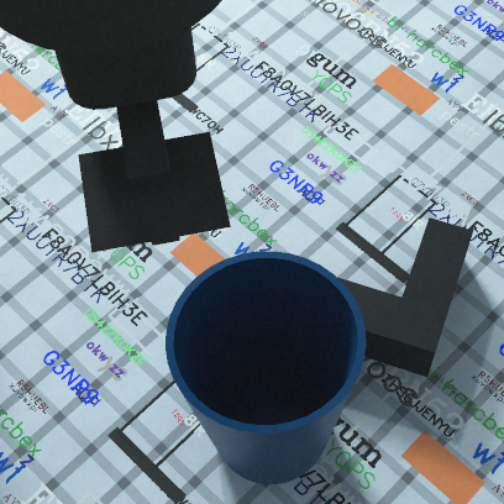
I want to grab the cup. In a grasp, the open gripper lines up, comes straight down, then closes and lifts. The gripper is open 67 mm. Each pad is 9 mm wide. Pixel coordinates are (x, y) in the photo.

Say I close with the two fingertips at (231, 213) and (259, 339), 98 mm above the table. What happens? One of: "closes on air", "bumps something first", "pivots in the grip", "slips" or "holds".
holds
